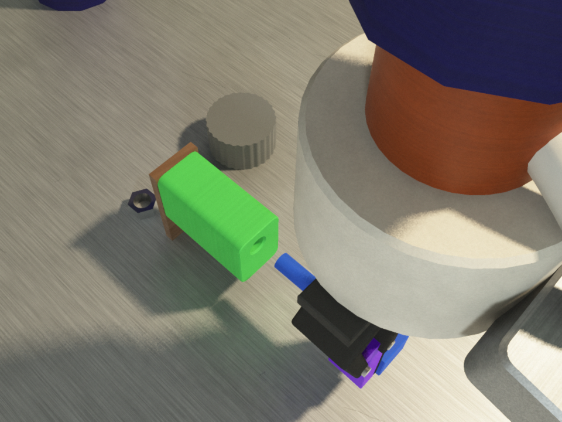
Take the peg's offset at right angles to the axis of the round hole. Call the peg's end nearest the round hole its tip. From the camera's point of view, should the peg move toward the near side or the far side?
Toward the near side.
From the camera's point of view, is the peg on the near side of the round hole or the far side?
The far side.
